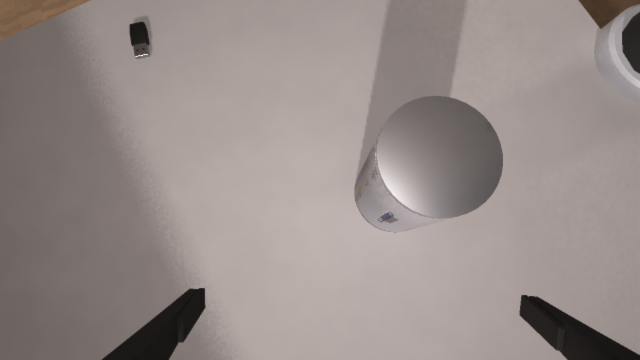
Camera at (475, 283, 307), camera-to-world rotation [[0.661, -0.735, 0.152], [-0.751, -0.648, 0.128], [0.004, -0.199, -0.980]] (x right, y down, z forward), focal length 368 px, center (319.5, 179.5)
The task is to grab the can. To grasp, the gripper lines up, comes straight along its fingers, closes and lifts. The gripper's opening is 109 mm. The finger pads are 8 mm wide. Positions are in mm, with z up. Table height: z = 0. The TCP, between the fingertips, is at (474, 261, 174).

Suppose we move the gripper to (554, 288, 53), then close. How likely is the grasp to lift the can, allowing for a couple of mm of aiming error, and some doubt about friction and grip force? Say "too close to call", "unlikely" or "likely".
likely
